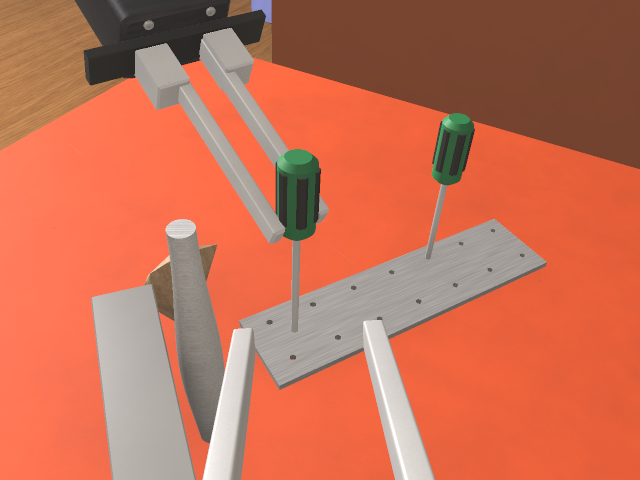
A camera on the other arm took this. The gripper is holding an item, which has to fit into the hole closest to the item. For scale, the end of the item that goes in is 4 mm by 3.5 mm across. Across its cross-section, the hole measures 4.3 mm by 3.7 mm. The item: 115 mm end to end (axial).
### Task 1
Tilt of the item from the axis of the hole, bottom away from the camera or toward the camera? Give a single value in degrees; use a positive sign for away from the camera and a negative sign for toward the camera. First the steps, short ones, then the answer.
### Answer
If it were straight, the item would be seen about 39° from end-on
It's seen about 40° from end-on
Its tail end leans 40 - 39 = 1° away from the camera, so its bottom points toward the camera
Answer: -1
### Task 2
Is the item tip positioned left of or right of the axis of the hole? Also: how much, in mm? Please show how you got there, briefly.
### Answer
Bottom at (294, 330), hole at (292, 357)
Gap along the axis ≈ 22.2 mm
Pushed straight in, it lands at (294, 354)
Its miss has a component of 1.0 px right
Scale that way ≈ 1.72 px/mm
Offset = 1.0 / 1.72 = 0.6 mm
Answer: Right, 0.6 mm
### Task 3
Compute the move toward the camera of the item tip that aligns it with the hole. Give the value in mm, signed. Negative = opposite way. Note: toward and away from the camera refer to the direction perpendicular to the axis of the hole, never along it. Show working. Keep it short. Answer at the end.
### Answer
Bottom at (294, 330), hole at (292, 357)
Gap along the axis ≈ 22.2 mm
Pushed straight in, it lands at (294, 354)
Its miss has a component of 2.7 px away from the camera
Scale that way ≈ 1.4 px/mm
Offset = 2.7 / 1.4 = 1.9 mm
Answer: 1.9
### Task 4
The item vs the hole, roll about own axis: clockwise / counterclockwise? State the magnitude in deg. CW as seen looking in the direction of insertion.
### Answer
Unclear from this view: probably between 15° clockwise and 26° counterclockwise. I'd look again from closer, or from another side.
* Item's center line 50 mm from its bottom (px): (295, 265)
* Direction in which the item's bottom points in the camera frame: [-0.04, 0.75, 0.66]
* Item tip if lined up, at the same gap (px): (293, 333)
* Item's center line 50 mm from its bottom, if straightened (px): (295, 266)
